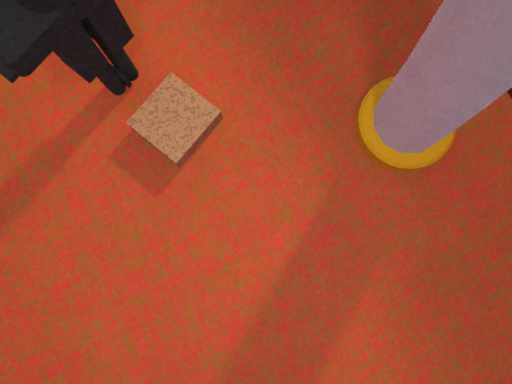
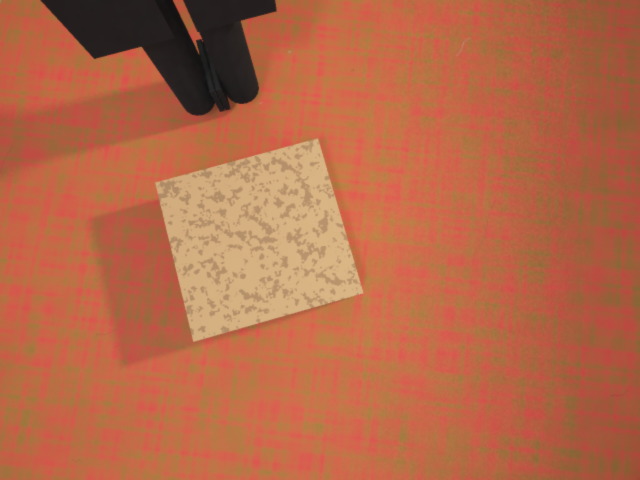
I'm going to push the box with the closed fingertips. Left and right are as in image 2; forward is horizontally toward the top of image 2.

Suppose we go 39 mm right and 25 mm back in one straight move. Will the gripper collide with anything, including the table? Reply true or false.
true
